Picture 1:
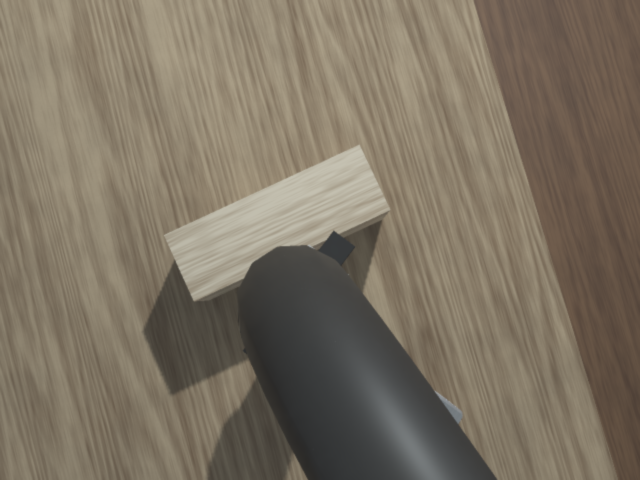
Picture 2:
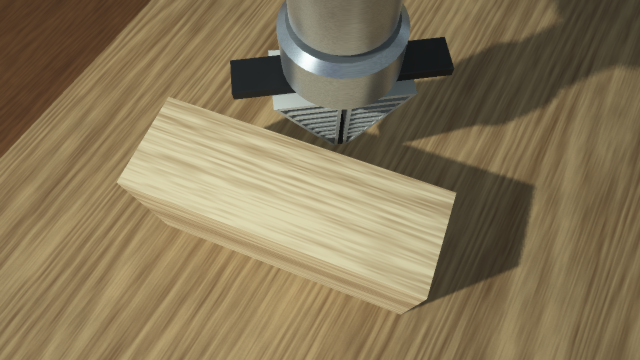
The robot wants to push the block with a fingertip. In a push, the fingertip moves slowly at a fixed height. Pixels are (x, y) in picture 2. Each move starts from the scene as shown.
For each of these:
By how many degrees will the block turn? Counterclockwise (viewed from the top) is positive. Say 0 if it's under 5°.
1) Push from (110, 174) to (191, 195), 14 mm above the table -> 0
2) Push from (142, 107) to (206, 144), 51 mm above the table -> 0
